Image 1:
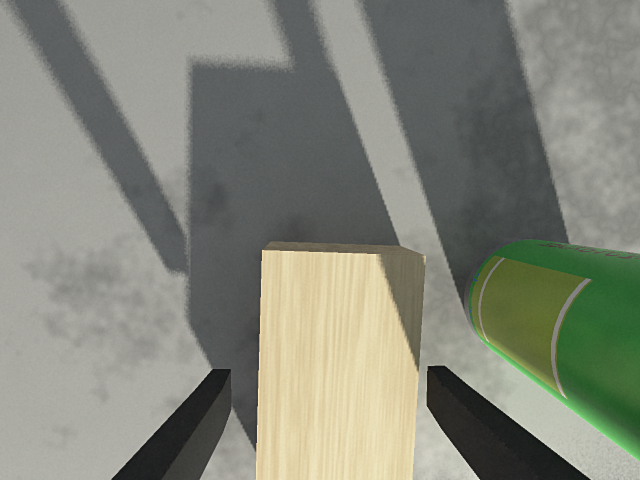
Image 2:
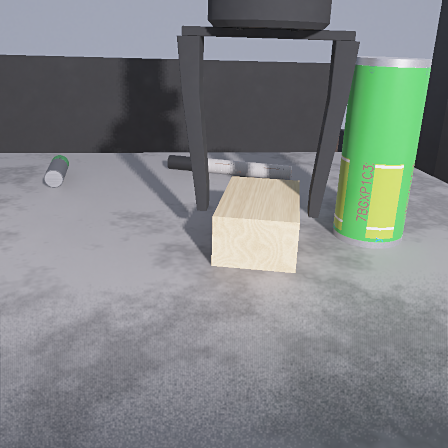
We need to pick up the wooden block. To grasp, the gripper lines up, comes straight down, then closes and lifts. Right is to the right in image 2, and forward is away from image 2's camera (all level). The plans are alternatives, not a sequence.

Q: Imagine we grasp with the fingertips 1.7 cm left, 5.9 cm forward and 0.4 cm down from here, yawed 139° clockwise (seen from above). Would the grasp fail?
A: Yes.

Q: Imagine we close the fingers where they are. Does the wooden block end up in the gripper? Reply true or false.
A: true

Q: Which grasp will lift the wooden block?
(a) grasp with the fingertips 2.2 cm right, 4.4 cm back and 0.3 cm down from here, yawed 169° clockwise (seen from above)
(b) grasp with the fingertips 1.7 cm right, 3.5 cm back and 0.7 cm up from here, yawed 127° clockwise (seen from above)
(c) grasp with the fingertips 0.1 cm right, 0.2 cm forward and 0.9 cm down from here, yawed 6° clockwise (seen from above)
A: (c)

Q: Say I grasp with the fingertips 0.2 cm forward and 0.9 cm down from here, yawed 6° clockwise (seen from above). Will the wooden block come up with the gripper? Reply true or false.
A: true

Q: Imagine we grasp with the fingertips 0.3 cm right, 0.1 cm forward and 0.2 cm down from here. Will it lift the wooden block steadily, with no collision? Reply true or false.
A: true

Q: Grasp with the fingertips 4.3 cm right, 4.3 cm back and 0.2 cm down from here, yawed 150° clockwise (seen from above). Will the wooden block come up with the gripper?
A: No

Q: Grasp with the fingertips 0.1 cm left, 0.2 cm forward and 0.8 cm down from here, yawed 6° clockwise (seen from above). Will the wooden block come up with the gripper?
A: Yes.

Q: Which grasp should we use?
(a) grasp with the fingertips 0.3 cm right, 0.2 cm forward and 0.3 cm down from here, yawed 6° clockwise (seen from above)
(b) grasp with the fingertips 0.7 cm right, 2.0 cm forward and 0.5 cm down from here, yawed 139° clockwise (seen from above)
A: (a)
